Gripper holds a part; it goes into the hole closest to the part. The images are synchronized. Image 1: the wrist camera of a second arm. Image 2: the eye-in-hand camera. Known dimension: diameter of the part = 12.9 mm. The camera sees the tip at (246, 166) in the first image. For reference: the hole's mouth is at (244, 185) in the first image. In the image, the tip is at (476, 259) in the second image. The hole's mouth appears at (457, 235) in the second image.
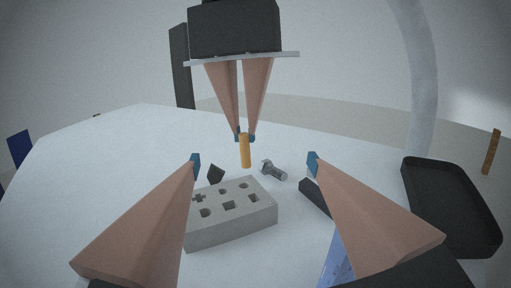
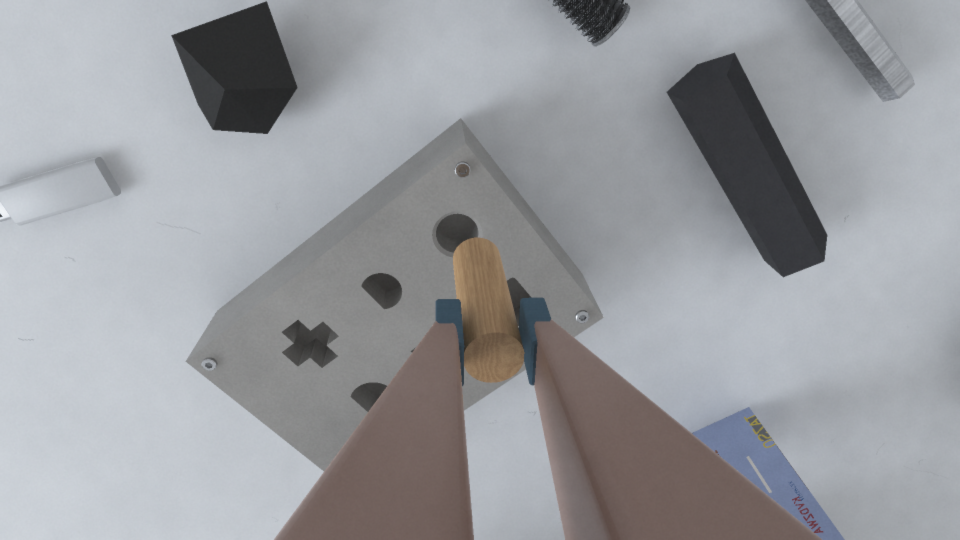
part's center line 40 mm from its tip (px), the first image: (243, 137)
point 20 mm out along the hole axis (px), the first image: (242, 172)
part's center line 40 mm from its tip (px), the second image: (491, 345)
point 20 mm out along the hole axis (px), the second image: (460, 262)
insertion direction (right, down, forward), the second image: [-0.09, -0.44, 0.89]
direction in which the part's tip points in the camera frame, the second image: [-0.10, -0.48, 0.87]
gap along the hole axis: 0.027 m
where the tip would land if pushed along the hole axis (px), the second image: (470, 221)
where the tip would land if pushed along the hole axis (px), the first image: (247, 183)

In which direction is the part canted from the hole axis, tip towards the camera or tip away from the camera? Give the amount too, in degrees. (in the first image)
away, 2.7 degrees

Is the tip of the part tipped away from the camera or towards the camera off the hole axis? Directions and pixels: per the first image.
away

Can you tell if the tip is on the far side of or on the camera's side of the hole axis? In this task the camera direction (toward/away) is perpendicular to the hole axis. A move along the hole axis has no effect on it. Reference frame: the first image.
far side

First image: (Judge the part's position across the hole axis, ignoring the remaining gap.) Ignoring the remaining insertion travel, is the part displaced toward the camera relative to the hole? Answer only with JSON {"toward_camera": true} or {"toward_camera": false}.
{"toward_camera": false}

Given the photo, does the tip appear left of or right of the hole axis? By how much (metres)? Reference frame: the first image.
right, 0.005 m

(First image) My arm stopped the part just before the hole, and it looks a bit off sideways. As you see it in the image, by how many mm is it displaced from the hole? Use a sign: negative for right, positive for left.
-5 mm

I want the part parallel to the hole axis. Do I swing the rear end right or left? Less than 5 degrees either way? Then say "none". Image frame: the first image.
none
